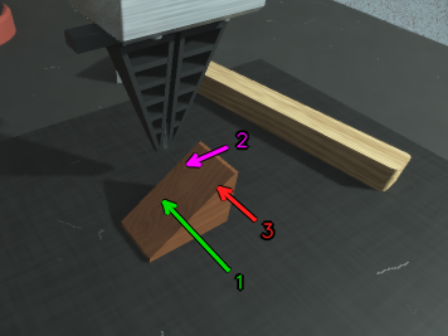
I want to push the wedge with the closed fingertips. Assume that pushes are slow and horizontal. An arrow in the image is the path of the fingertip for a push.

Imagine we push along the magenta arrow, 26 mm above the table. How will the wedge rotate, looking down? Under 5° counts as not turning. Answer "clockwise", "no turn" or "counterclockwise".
counterclockwise
